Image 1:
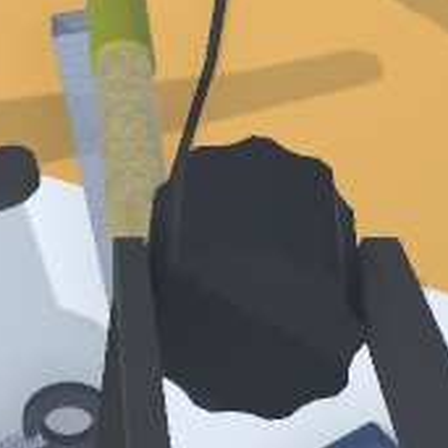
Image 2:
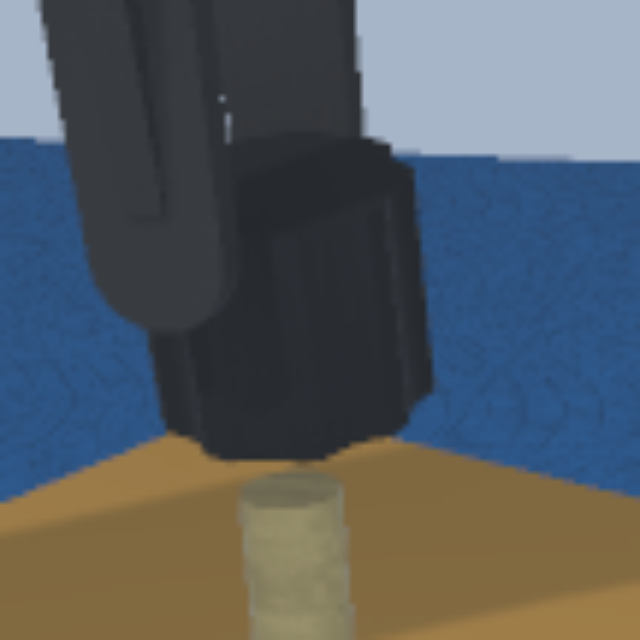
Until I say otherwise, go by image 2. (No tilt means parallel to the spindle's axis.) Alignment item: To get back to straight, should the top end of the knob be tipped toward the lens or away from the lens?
The top end should be tipped 8° away from the lens.

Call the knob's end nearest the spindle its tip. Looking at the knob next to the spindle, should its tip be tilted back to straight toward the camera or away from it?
Its tip should be tilted back toward the camera.

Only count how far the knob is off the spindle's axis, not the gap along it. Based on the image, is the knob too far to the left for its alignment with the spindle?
No

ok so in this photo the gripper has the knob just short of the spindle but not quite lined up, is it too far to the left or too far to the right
too far to the right

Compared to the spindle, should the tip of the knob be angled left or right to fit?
Left.

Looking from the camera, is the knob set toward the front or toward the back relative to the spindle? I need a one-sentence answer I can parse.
It is set toward the back.
